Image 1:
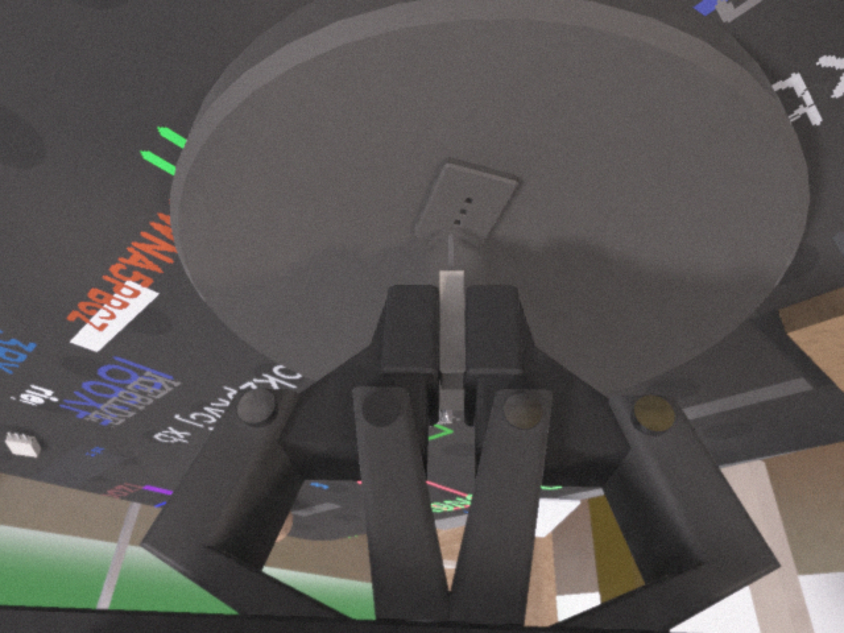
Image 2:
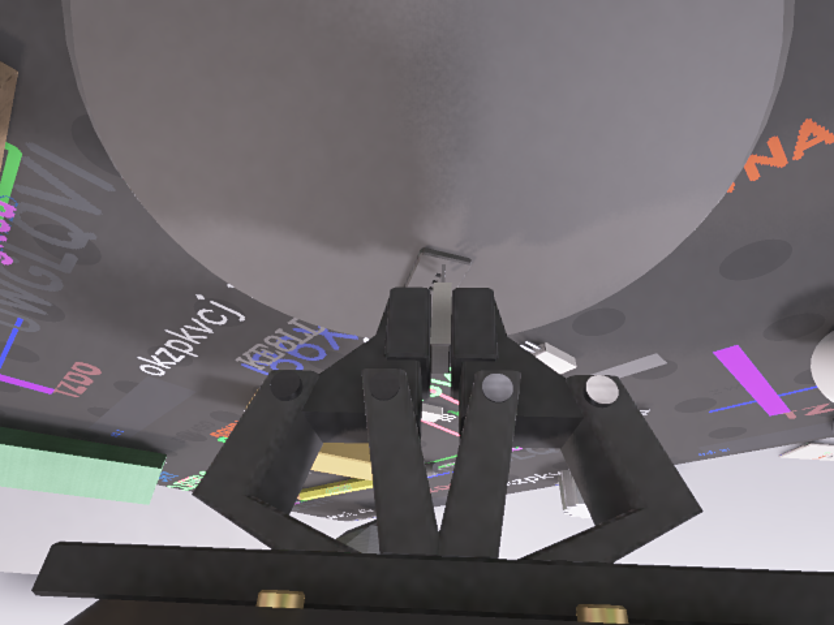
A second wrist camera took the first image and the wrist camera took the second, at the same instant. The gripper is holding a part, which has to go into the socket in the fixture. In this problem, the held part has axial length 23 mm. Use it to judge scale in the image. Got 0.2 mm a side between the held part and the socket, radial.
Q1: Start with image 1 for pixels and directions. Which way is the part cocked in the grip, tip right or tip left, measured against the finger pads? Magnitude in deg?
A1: Left, 1 degree
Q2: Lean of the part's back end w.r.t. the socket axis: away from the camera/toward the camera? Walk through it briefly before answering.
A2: If it were straight, the part would be seen about 49° from end-on
It's seen about 58° from end-on
Its back end leans 58 - 49 = 9° away from the camera, so its tip points toward the camera
So: Away
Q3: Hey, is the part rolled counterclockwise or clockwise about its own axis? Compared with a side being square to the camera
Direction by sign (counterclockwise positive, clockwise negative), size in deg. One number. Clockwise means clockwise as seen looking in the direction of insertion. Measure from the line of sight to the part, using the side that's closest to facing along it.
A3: -1
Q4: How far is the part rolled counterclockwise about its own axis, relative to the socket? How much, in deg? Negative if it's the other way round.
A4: 19
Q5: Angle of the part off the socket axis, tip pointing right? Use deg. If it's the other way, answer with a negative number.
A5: -2
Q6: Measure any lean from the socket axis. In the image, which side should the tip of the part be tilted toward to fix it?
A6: Right
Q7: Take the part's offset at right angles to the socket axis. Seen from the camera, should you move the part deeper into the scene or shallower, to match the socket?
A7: Shallower
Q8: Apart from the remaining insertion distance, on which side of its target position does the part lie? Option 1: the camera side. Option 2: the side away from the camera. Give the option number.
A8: 2
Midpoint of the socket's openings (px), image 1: (463, 212)
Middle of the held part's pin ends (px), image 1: (450, 244)
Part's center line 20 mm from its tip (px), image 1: (452, 360)
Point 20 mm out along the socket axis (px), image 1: (462, 320)
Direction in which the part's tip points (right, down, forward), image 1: [0.01, -0.91, 0.41]
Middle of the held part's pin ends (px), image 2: (443, 274)
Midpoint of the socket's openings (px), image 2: (434, 282)
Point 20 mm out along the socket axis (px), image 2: (433, 359)
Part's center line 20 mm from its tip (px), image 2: (440, 346)
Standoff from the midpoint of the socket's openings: 2.1 mm
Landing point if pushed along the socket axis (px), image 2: (443, 267)
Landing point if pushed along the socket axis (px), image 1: (450, 234)
